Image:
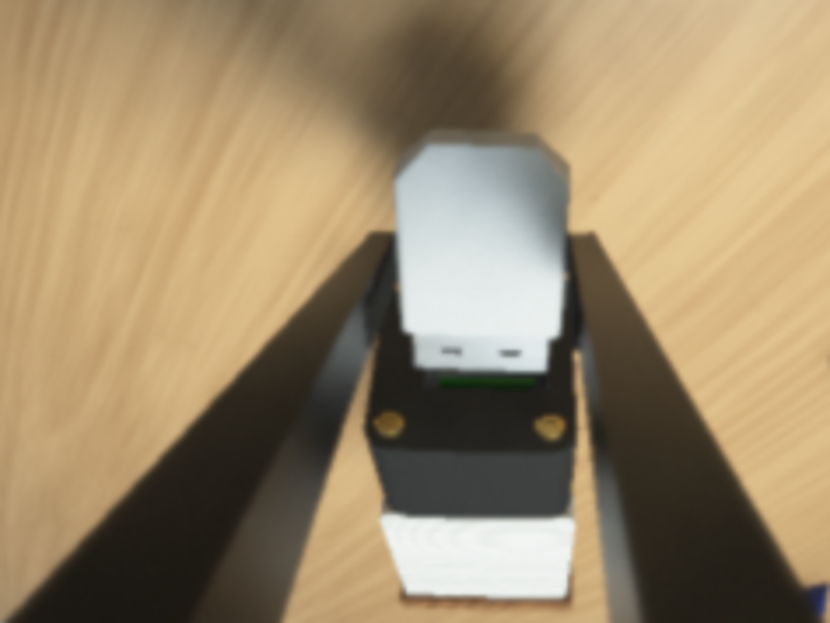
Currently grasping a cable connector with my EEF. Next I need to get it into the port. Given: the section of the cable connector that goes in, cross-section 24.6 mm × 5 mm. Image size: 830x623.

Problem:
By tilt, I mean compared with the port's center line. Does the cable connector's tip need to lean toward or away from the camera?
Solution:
It needs to lean away from the camera.

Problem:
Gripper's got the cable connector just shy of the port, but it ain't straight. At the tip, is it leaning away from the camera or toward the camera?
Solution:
Toward

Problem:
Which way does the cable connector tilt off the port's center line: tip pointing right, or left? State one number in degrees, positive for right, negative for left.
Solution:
-3

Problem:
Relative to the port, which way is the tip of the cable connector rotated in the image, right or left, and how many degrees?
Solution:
Left, 3 degrees

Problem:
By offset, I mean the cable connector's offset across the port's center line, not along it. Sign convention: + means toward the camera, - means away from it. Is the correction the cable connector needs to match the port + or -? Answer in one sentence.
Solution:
The correction is -.

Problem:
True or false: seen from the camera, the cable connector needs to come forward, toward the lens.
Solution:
False

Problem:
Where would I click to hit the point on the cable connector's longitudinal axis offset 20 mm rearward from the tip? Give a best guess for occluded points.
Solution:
[481, 282]

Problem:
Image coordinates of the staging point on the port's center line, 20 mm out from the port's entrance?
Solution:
[482, 317]

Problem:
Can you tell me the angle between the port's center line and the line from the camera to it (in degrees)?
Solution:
35 degrees

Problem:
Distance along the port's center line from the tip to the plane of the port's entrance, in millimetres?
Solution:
12.1 mm

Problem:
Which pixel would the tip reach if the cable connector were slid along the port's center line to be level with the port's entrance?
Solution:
[483, 395]

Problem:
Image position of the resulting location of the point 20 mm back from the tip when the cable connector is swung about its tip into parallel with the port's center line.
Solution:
[476, 292]

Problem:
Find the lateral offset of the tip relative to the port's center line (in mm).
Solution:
4.4 mm
